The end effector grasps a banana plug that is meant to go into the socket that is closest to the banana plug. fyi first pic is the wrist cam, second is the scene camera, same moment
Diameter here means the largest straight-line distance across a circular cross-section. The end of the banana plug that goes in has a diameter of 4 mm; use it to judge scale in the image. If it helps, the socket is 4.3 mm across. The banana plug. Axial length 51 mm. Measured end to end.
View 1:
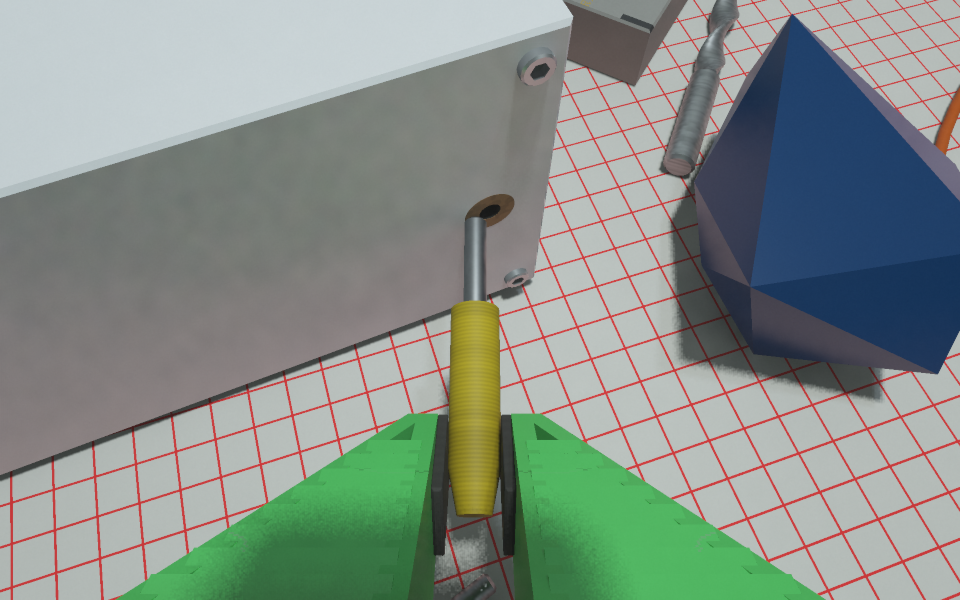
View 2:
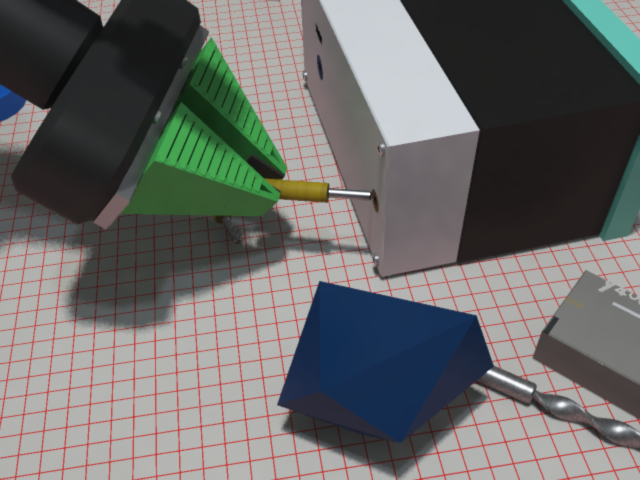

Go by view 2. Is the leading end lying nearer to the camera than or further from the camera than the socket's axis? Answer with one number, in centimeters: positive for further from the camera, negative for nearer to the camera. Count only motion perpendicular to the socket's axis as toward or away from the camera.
+0.22
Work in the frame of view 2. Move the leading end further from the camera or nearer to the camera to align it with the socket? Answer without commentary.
nearer
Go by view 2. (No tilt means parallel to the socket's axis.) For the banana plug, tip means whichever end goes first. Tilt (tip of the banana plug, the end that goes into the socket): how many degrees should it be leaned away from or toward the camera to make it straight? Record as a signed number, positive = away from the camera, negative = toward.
17.0°
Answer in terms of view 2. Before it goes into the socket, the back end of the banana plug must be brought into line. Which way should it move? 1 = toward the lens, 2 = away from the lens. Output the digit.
1
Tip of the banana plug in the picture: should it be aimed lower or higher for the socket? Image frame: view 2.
higher
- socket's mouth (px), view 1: [489, 211]
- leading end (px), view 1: [475, 220]
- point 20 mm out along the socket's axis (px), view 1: [534, 302]
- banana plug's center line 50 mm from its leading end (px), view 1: [474, 505]
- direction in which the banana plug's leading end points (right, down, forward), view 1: [0.00, -0.91, 0.41]
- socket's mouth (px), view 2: [375, 200]
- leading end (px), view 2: [371, 195]
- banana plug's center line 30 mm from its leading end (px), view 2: [299, 190]
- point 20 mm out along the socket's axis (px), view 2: [327, 209]
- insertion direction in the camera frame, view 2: [0.97, -0.19, 0.12]
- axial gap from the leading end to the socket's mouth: 0.07 cm
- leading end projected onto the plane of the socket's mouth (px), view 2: [373, 195]
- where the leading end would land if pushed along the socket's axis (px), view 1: [474, 217]
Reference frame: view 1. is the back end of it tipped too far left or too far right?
left
